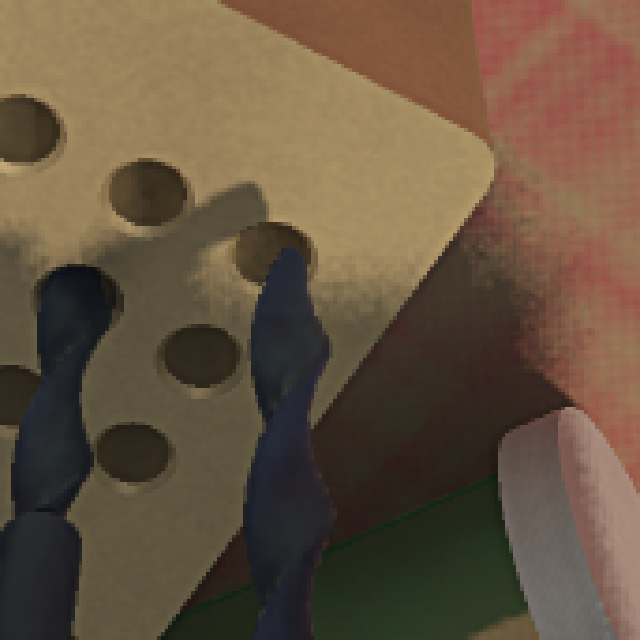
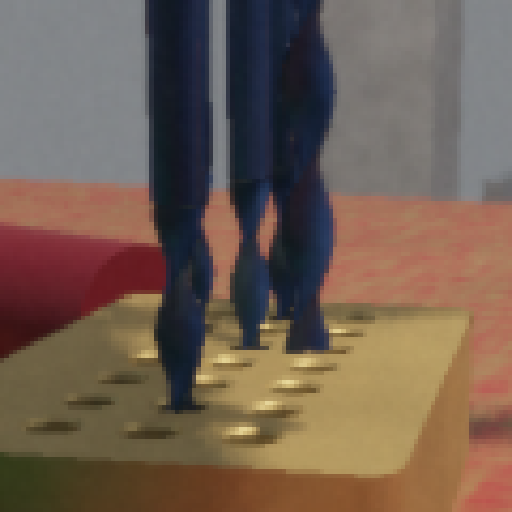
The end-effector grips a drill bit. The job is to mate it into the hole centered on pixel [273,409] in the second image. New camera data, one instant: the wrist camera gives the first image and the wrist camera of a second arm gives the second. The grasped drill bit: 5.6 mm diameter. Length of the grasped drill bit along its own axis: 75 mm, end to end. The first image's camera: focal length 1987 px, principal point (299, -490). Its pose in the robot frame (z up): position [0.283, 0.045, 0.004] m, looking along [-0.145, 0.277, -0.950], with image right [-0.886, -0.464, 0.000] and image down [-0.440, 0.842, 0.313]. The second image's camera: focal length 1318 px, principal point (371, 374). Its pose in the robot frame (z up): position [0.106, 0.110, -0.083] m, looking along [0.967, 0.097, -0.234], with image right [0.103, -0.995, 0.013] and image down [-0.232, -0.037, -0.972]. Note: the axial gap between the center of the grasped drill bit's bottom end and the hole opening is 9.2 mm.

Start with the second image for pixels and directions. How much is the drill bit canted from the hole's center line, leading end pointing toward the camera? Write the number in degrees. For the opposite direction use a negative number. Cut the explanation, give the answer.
0
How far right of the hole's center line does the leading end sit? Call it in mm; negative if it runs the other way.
3.6
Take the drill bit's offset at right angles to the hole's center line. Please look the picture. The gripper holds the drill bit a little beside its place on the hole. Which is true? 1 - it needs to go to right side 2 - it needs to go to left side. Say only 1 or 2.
2
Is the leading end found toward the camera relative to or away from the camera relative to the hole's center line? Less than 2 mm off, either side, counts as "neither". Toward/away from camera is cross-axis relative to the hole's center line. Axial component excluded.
toward
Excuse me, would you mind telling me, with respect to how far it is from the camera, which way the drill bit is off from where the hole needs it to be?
Too near the camera
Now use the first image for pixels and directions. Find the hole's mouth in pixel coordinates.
(146, 198)
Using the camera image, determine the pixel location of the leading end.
(291, 279)
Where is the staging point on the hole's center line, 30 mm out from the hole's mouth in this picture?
(111, 515)
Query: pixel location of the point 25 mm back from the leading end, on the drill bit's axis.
(289, 569)
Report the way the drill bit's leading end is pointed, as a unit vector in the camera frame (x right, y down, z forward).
[0.00, -0.31, 0.95]
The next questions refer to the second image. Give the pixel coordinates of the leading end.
(307, 350)
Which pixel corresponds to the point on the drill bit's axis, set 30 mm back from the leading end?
(307, 53)
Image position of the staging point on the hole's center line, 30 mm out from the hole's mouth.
(272, 140)
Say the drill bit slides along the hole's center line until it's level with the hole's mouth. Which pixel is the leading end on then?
(307, 435)
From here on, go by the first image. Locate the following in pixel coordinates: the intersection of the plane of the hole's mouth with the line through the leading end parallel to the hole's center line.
(291, 196)
